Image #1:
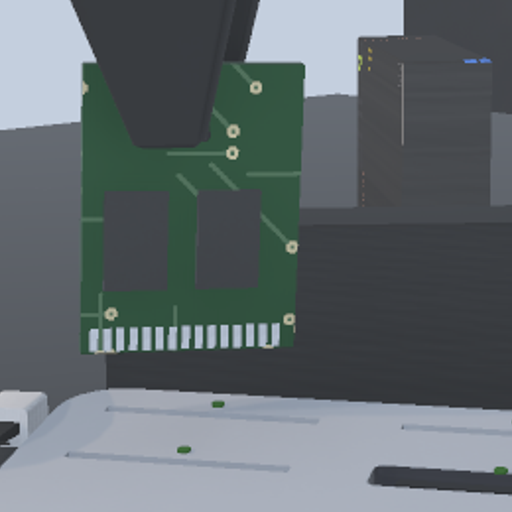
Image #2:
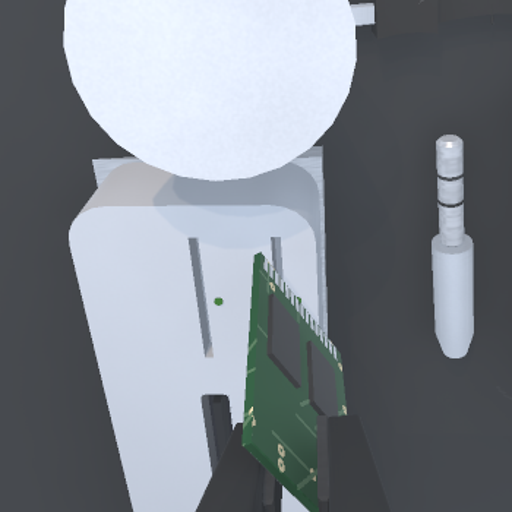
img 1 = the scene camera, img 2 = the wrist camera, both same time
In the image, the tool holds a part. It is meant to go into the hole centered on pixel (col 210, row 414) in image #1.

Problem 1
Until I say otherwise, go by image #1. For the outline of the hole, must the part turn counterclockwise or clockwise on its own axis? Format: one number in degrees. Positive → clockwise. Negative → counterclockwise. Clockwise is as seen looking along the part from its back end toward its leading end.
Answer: 28
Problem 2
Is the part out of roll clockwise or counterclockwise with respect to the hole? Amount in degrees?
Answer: counterclockwise, 28°
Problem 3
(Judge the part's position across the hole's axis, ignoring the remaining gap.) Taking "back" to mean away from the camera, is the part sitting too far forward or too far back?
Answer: too far back
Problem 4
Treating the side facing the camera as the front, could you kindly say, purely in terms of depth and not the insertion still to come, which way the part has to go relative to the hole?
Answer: Toward the front
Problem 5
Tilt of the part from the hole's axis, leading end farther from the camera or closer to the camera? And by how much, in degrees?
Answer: closer, 4°
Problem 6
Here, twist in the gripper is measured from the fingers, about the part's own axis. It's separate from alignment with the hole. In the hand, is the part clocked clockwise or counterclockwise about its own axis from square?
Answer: counterclockwise
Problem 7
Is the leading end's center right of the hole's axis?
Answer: no
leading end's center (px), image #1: (187, 349)
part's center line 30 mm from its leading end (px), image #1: (192, 155)
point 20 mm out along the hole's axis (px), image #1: (203, 289)
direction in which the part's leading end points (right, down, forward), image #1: [-0.03, 0.96, 0.29]
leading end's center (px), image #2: (299, 306)
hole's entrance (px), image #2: (280, 300)
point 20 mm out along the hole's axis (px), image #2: (270, 364)
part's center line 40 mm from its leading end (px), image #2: (305, 481)
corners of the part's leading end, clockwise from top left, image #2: (253, 254), (260, 251), (340, 353), (334, 356)
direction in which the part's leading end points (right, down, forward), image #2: [-0.07, -0.50, 0.86]
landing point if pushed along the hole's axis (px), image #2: (302, 282)
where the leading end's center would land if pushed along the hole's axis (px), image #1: (190, 400)
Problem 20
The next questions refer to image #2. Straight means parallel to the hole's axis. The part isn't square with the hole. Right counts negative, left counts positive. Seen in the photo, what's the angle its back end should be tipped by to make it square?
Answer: 5°
